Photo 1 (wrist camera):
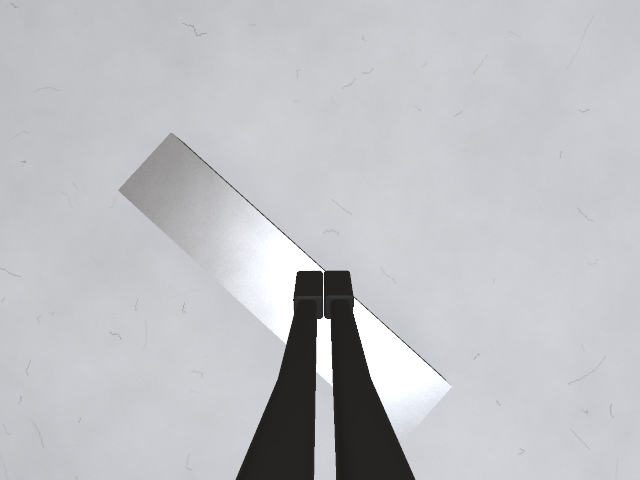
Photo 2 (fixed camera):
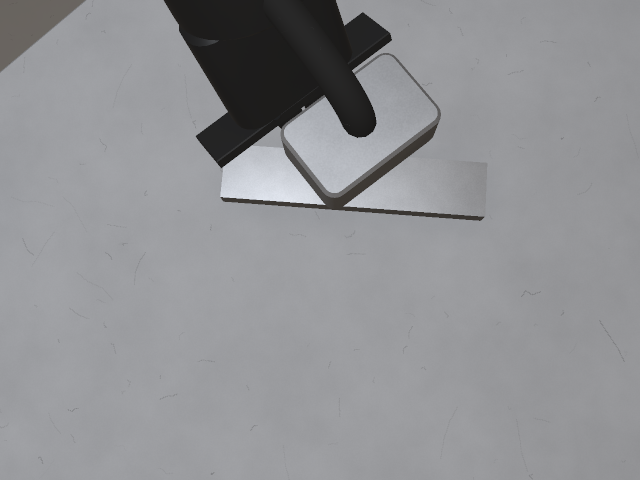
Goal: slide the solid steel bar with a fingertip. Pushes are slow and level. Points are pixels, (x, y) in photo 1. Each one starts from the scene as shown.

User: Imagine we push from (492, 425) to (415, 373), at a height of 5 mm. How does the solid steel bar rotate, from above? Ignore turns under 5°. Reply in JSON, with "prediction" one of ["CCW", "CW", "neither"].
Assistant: {"prediction": "neither"}

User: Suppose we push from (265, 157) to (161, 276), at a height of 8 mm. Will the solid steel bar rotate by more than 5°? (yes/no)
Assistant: yes

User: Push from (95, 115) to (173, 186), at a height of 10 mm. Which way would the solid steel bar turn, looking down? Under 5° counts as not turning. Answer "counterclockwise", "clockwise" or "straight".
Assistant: straight

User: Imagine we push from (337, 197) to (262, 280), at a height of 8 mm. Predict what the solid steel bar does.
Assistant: It slides, and turns counterclockwise by about 20° (seen from above).

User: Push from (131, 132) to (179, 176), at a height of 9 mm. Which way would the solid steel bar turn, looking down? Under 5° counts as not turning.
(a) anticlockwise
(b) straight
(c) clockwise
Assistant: b

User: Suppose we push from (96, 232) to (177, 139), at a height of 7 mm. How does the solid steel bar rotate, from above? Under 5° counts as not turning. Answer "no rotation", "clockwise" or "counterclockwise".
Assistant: clockwise

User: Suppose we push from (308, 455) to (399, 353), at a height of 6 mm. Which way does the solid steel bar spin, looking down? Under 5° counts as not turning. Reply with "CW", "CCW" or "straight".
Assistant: CCW

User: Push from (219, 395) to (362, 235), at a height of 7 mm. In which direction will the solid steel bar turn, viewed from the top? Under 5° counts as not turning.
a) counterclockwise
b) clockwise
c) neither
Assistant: a

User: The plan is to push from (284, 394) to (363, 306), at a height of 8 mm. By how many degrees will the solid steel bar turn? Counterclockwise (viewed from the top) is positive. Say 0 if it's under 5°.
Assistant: 26
